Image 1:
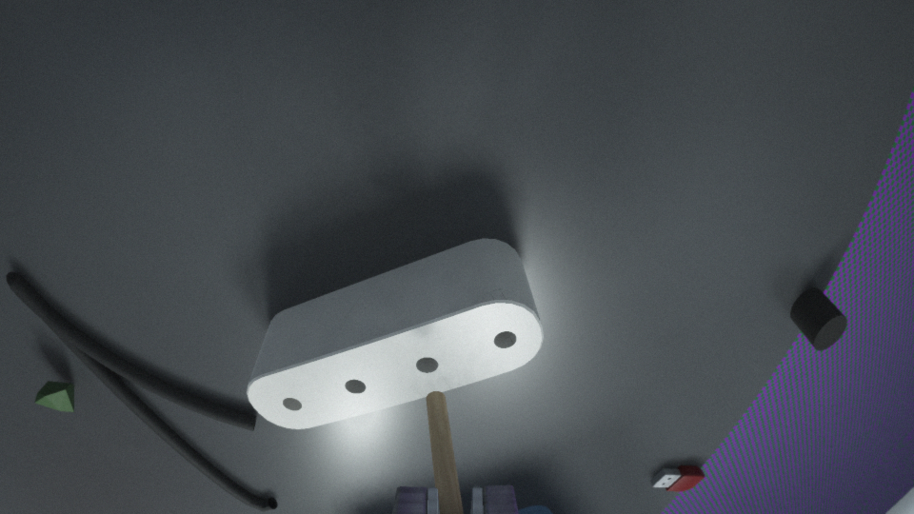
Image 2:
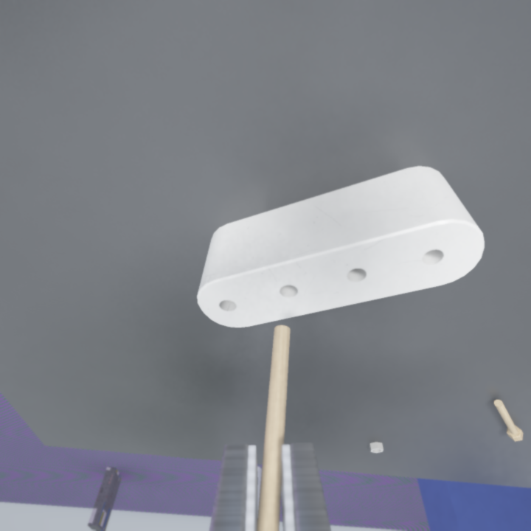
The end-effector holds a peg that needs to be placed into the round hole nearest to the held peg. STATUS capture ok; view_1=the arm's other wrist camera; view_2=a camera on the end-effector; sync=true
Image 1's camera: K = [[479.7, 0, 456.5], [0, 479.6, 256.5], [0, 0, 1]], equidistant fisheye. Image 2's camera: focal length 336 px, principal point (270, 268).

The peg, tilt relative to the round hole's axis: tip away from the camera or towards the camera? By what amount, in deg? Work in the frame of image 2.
Towards, 7°
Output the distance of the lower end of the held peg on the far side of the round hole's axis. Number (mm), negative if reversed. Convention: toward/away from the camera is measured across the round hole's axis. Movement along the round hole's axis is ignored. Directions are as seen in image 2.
1.9
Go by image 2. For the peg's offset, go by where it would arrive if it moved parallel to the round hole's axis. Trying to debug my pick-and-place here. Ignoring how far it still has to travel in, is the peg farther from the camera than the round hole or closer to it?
Farther
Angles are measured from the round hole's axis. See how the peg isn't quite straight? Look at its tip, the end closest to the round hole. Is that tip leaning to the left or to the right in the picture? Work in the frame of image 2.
Right
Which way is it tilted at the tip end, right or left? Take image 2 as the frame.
right
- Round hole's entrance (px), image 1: (427, 365)
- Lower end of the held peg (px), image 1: (435, 398)
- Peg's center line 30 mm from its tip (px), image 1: (448, 496)
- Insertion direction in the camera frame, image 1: [-0.06, -0.53, 0.84]
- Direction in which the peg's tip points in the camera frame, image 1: [-0.12, -0.41, 0.90]
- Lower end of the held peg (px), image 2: (282, 329)
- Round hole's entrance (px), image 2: (288, 291)
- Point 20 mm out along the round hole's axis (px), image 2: (289, 344)
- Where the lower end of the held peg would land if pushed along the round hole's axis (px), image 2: (282, 295)
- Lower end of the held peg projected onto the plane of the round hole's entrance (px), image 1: (434, 359)
